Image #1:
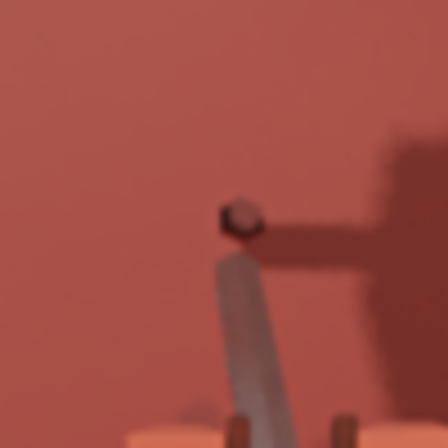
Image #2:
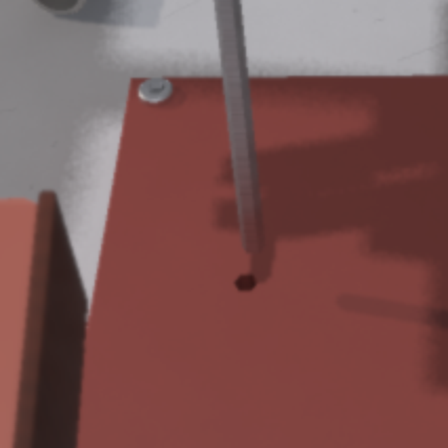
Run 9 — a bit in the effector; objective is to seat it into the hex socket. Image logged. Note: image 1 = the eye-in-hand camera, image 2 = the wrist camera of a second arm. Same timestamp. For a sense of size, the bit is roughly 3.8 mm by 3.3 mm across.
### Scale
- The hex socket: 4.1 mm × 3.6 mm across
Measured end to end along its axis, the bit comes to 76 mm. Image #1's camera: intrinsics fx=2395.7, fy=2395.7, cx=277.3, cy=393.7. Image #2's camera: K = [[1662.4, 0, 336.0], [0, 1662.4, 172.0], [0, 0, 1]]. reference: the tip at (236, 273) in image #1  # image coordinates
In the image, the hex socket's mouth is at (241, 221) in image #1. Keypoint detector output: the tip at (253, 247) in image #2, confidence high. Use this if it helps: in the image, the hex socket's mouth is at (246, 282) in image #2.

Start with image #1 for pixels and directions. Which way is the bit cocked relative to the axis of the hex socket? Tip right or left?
left

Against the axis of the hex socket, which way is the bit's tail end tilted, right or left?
right

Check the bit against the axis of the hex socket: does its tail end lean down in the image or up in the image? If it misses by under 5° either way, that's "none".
none

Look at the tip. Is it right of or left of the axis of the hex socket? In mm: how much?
0 mm

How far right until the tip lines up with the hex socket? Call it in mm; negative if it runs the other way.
0

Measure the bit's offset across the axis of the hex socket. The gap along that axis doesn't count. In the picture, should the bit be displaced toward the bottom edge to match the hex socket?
No

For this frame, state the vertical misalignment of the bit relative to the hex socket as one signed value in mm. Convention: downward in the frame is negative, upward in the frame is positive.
-2 mm
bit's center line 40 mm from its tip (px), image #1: (264, 429)
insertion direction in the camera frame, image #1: [0.00, -0.29, 0.96]
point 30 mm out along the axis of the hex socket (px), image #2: (229, 155)
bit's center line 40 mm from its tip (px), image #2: (232, 51)
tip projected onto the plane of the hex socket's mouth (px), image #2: (258, 284)
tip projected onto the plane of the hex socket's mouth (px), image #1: (238, 246)

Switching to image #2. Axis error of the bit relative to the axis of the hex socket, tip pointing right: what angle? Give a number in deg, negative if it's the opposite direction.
-1
